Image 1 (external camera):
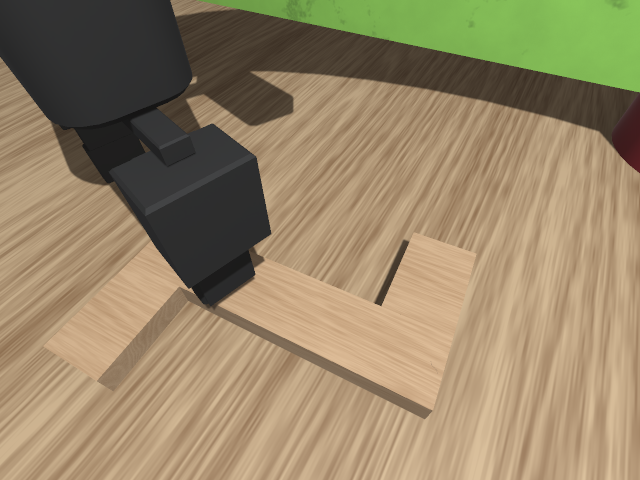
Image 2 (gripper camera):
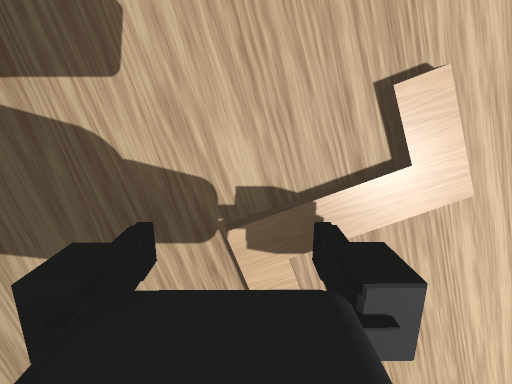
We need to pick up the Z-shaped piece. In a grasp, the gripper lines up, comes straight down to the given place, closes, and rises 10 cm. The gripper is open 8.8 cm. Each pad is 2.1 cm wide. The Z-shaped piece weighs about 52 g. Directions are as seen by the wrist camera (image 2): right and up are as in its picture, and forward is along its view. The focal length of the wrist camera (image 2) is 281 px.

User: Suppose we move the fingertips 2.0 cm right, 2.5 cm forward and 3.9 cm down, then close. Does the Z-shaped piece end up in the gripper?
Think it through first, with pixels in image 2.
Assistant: Open fingertips: (200, 295) and (335, 294)
Their height above the table: 0.7 cm
Way in: clear.
The fingers overlap it by 0.6 cm from their tips.
Width at the pads: 3.7 cm
Once gripped, the pads press on it head-on.
Weight: about 52 g
Center of mass: (344, 210), 6.9 cm horizontally from the middle of where it's gripped
The pads can hold that.
Answer: Yes.
